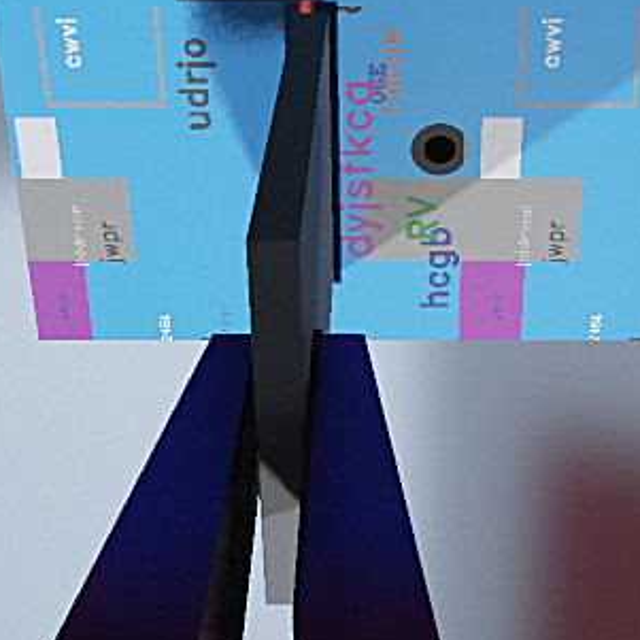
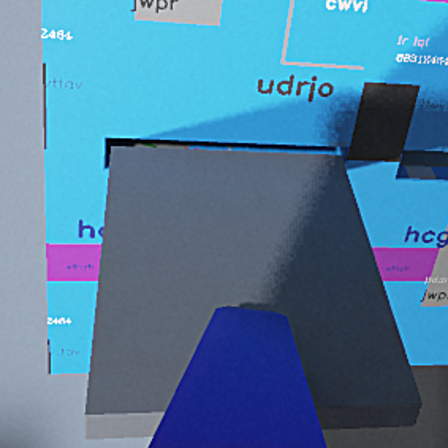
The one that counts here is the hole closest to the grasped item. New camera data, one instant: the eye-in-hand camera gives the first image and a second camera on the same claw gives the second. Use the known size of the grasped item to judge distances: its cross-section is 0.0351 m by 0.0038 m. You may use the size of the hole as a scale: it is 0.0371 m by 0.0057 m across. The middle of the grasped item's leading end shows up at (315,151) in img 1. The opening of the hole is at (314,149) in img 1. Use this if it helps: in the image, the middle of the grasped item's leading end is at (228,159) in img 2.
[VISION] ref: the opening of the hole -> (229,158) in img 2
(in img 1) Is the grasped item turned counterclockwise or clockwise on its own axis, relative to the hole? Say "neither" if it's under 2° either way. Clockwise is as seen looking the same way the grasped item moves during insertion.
neither

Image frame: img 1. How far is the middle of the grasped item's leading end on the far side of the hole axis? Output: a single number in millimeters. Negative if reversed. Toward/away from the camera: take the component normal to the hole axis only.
0.2

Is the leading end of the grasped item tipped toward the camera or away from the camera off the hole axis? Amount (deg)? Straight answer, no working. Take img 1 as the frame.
0°

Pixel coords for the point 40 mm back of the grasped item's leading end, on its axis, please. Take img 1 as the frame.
(287,384)

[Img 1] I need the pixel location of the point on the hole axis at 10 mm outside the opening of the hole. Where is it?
(309,193)

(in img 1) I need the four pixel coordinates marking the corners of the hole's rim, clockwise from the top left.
(284,1), (336,1), (340,282), (294,282)

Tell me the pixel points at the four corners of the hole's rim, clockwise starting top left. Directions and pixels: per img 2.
(106,138), (349,148), (342,177), (105,169)

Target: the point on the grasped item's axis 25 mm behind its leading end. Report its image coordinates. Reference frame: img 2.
(242,276)

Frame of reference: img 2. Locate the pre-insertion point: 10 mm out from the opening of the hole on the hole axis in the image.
(234,200)

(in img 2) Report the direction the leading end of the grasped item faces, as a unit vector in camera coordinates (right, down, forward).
[-0.16, -0.53, 0.84]

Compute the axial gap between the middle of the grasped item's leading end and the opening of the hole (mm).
0.2 mm

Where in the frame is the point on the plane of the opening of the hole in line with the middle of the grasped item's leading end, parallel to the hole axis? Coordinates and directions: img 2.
(228,159)

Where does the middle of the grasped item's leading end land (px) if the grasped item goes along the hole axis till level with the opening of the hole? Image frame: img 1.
(315,151)

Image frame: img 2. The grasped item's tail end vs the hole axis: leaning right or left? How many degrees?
0°
